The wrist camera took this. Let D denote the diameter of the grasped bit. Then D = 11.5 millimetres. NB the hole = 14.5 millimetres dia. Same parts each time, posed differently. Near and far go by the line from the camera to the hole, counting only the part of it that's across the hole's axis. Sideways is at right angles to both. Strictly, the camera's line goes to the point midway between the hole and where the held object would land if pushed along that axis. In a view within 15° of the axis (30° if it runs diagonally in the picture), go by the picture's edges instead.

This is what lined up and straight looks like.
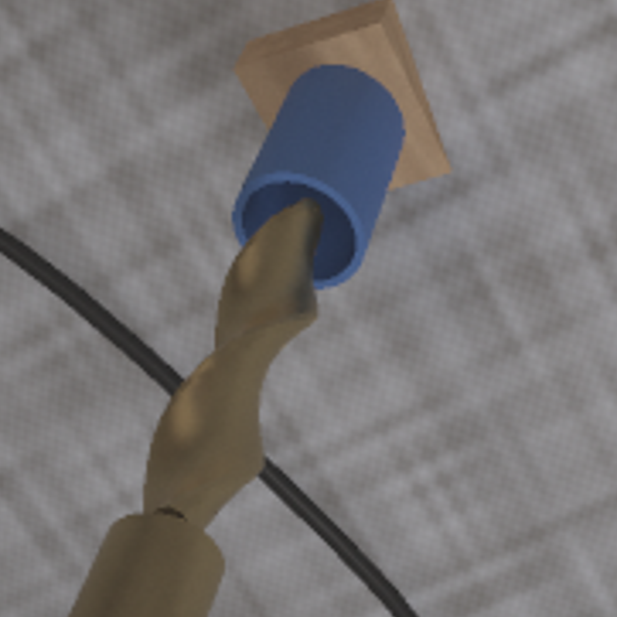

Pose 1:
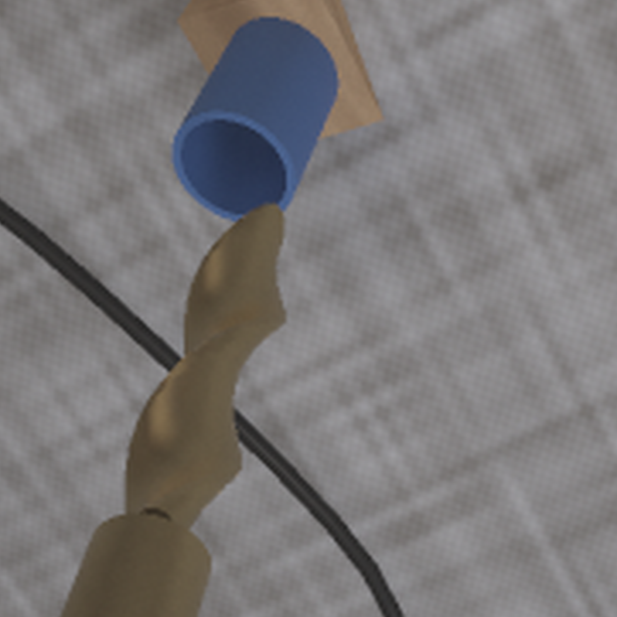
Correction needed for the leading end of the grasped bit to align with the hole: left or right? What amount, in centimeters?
Left, 0.7 cm
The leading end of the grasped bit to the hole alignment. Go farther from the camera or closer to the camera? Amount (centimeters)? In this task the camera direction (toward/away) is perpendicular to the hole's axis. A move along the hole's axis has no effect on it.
Farther, 0.7 cm
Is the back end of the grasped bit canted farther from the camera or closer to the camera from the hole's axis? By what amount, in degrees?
Closer, 2 degrees
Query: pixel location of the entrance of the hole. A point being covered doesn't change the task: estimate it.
[234, 168]

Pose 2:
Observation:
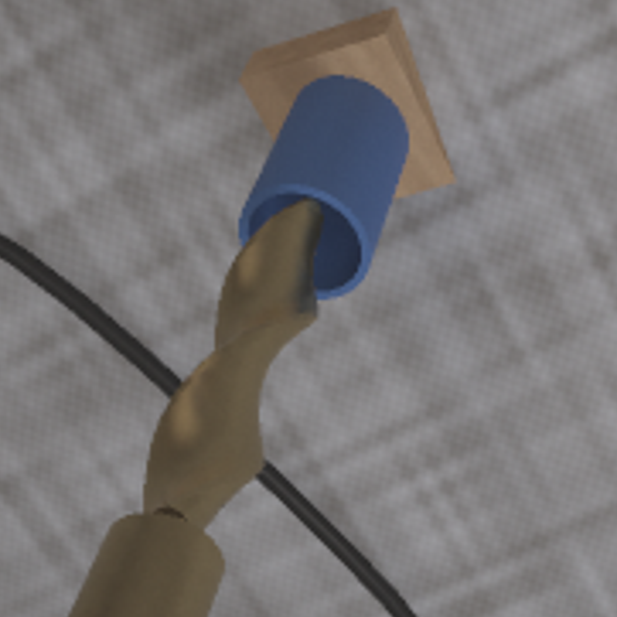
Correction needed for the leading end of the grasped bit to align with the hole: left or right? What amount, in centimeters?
Right, 0.1 cm
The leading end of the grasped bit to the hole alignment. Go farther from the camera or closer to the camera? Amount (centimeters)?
Farther, 0.1 cm
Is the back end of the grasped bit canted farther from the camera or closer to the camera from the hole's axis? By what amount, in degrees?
0 degrees
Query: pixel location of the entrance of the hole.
[305, 243]

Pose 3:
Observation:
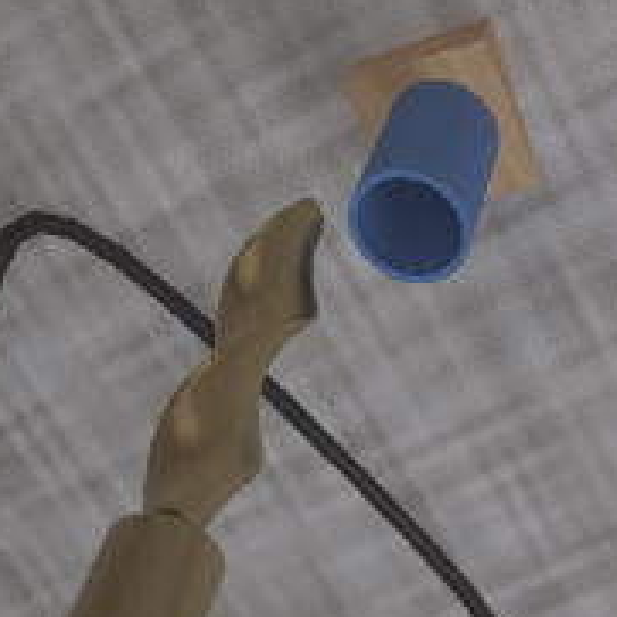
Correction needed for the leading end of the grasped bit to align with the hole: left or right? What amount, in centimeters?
Right, 1.2 cm
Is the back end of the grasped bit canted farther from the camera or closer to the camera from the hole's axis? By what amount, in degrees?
Farther, 3 degrees
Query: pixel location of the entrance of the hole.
[409, 228]

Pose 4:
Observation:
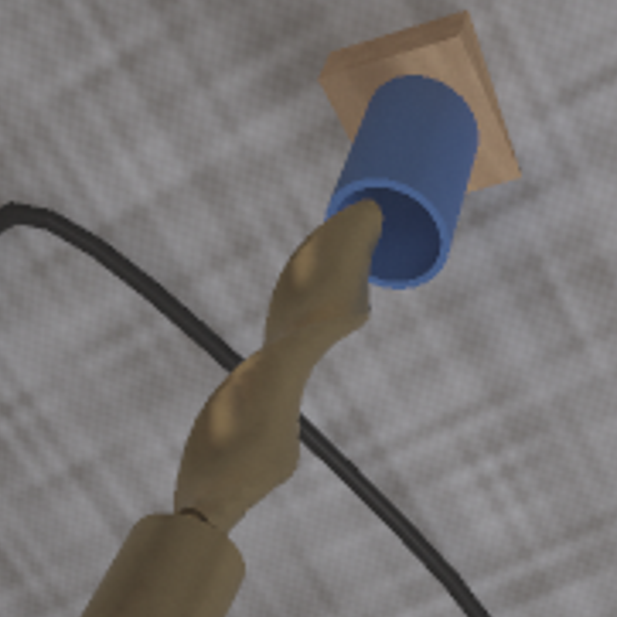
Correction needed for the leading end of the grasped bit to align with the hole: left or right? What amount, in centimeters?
Right, 0.3 cm
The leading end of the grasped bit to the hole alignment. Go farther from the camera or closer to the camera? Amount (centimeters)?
Farther, 0.5 cm
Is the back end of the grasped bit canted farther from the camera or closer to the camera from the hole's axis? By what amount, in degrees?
Farther, 2 degrees
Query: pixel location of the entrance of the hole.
[387, 235]

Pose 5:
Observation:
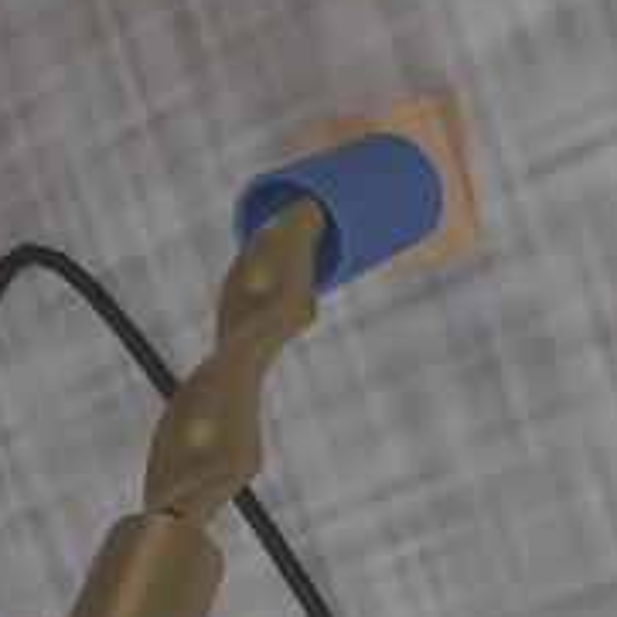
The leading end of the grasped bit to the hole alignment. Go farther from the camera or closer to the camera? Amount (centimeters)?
Farther, 0.5 cm
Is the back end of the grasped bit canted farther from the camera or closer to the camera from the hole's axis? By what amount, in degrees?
Closer, 5 degrees
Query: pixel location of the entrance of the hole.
[291, 236]

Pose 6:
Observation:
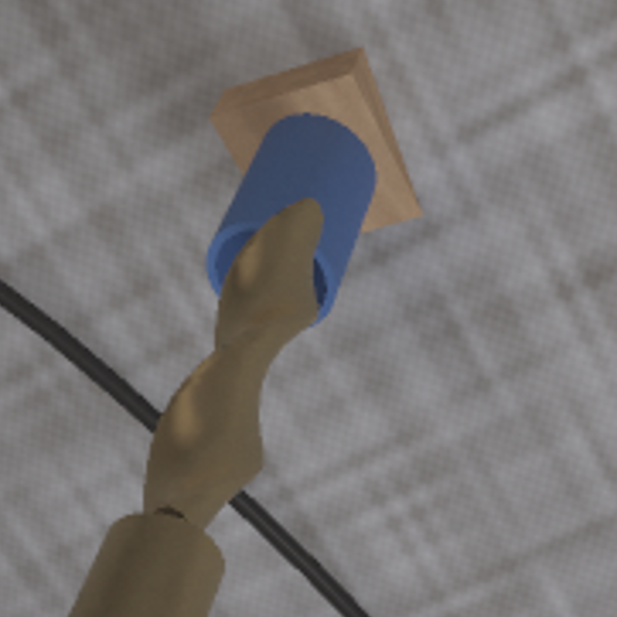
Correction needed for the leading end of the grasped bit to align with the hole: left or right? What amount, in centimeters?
Left, 0.1 cm
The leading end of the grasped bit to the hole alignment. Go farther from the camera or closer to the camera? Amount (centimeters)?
Farther, 0.9 cm
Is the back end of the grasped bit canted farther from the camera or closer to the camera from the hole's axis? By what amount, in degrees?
Farther, 1 degree
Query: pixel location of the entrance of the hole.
[271, 278]

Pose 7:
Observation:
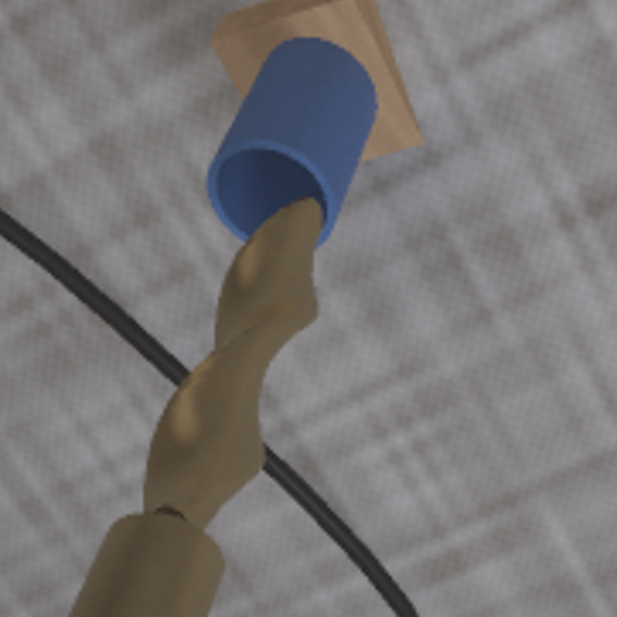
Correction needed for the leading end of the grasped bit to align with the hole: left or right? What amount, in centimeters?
Left, 0.5 cm
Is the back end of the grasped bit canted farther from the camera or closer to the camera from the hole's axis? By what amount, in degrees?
0 degrees
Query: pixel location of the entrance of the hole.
[272, 199]
